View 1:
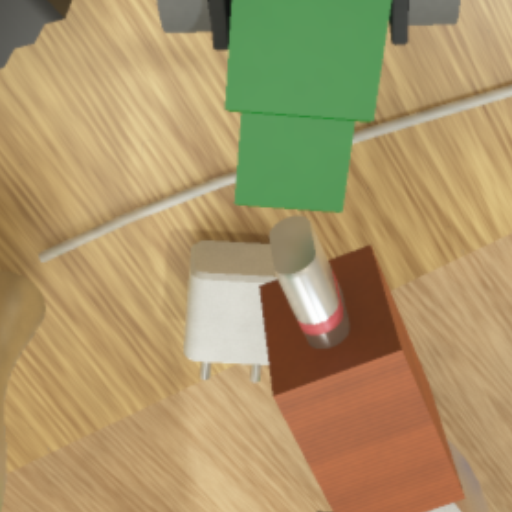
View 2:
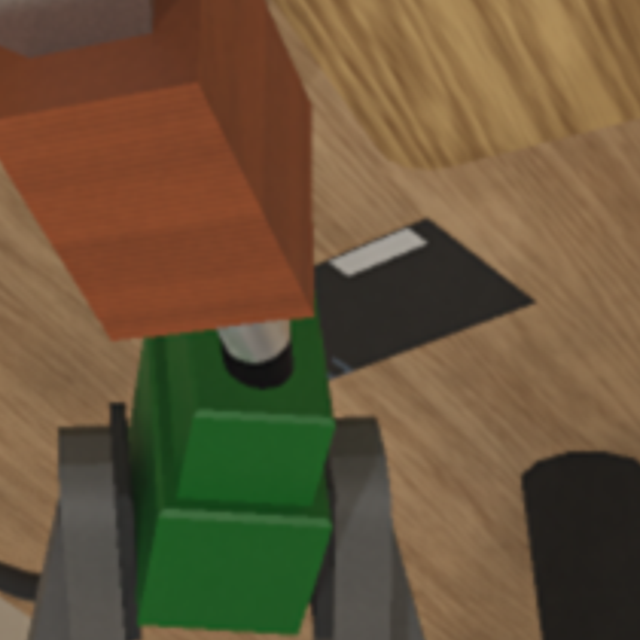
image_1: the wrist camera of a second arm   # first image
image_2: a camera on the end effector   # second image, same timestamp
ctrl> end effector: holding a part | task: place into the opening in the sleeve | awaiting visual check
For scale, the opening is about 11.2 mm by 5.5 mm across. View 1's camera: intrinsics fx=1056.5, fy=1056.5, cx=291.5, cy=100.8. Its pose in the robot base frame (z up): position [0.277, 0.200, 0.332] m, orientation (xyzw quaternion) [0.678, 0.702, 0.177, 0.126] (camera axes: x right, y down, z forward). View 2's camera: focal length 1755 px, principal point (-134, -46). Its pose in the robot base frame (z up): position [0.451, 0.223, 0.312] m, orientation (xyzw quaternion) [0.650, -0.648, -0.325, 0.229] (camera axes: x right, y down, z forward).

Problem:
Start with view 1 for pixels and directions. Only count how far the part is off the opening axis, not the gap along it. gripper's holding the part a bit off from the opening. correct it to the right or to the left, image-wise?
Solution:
to the left

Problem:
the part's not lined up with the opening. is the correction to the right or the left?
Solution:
to the left

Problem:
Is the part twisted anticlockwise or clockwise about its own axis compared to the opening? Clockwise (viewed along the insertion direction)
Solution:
Clockwise

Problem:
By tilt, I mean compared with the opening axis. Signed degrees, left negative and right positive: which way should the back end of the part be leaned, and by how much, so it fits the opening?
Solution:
-25.5°

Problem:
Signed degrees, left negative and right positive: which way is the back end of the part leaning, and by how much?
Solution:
+25.5°

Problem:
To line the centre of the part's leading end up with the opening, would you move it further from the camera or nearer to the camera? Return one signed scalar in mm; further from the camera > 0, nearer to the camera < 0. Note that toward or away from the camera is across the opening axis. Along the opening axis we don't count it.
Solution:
3.4
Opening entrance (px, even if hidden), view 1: (288, 165)
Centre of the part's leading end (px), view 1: (291, 243)
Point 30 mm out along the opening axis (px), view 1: (266, 375)
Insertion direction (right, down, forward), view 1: [0.09, -0.86, -0.50]
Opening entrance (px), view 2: (254, 329)
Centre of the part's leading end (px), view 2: (259, 304)
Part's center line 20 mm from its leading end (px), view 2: (169, 133)
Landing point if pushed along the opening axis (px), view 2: (245, 365)
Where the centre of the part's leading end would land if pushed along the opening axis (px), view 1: (298, 184)
